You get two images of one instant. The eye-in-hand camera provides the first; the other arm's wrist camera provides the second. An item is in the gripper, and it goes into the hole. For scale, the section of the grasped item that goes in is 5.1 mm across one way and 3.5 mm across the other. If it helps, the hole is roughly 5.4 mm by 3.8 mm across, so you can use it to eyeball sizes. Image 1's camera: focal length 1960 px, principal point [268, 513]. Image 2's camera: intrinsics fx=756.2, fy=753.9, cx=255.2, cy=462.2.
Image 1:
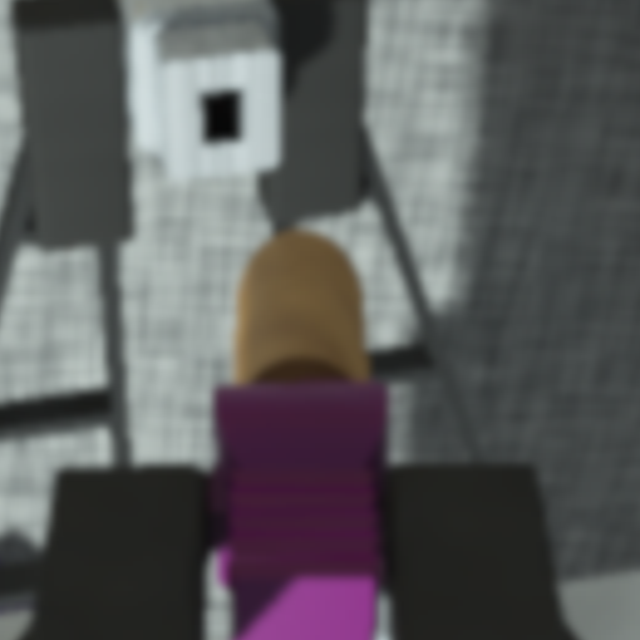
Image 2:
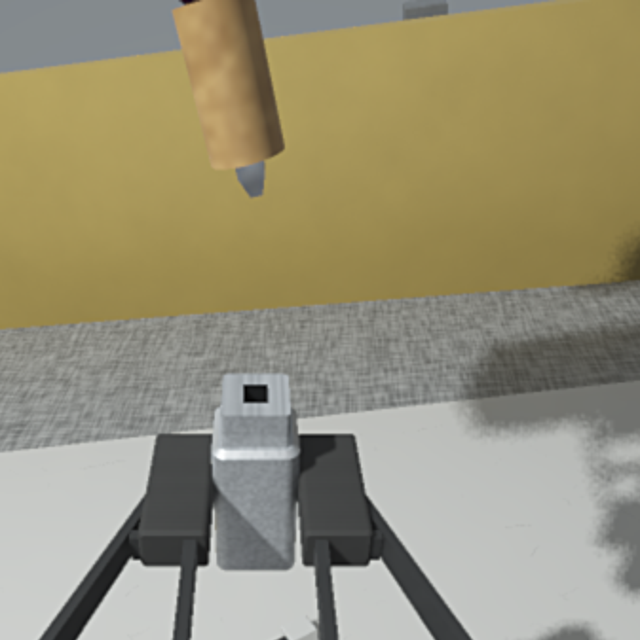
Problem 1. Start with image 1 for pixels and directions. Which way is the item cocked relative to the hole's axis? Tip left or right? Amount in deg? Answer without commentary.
right, 11 degrees
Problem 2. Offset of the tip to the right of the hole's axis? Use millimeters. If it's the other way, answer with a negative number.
+1.0
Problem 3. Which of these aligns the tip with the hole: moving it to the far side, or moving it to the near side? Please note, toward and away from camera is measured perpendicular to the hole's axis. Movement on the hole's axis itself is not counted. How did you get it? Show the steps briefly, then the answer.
Image 1: tip at [300, 276], hole at [222, 116]
Image 2: tip at [256, 194], hole at [255, 394]
Let g be the gap along the axis, d the offset away from image 1's camera, and s the offset to the right in image 1
s ≈ 1.0 mm
In image 1 it looks 13.2 mm out along the axis: 0.53 g + 0.85 d = 13.2
In image 2 it looks 25.6 mm out along the axis: 0.85 g - 0.49 d + 0.17 s = 25.6
Solving: g = 28.6 mm, d = -2.3 mm
=> far side
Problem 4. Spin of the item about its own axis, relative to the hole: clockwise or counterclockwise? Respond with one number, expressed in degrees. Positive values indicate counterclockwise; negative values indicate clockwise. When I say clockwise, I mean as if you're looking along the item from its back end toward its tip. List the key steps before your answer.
Across its tip, its midline runs from [289, 276] to [310, 275]
Matched to the hole, that would run from [289, 276] to [310, 275]
So it's rolled about 0°
=> 0
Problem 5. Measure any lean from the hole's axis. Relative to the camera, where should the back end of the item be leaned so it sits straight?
Away from the camera
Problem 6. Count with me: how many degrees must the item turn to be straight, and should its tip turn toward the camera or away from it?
10 degrees, toward the camera.
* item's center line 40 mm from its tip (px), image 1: [303, 606]
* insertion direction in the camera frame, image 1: [-0.22, -0.65, 0.73]
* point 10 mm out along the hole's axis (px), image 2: [255, 333]
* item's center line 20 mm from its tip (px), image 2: [217, 20]
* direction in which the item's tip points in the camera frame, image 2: [0.23, 0.84, 0.50]
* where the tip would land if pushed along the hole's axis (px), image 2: [256, 385]
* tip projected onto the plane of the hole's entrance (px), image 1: [223, 90]
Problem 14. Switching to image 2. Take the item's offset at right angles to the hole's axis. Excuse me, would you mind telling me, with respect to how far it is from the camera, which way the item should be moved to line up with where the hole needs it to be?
Nearer the camera
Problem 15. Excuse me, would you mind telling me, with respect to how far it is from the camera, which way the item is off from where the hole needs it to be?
Too far from the camera
